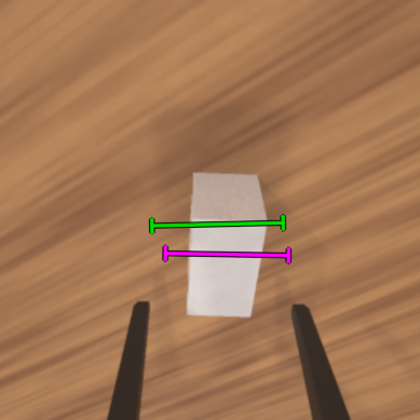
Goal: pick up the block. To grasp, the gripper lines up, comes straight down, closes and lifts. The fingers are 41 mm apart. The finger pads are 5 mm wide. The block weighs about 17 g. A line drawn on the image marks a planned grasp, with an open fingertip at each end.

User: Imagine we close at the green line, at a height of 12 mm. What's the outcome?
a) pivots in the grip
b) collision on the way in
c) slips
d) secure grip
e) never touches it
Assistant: d
